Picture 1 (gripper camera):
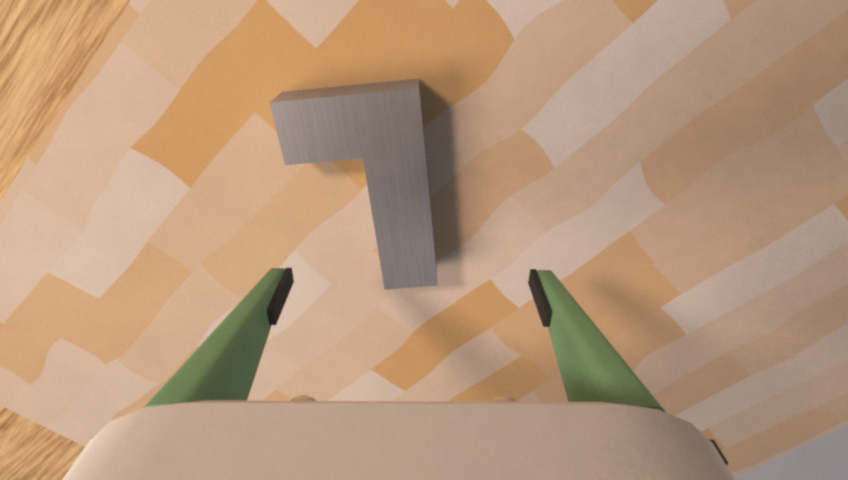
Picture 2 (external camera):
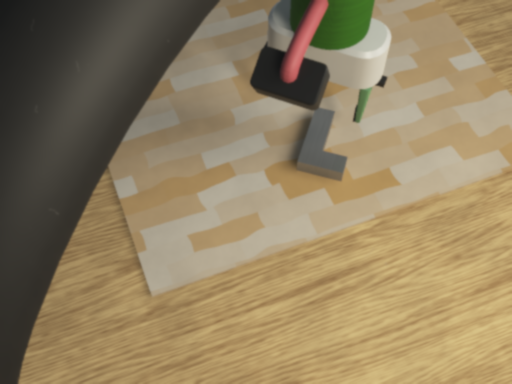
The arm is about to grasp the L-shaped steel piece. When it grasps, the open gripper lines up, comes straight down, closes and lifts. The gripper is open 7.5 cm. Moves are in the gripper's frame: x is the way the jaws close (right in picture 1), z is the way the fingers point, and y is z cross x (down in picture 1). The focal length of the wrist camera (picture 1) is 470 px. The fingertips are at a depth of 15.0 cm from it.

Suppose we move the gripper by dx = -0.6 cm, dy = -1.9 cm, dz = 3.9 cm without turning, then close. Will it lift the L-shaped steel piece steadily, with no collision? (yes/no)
yes

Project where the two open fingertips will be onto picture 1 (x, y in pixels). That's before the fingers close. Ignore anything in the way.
(294, 170) and (496, 172)
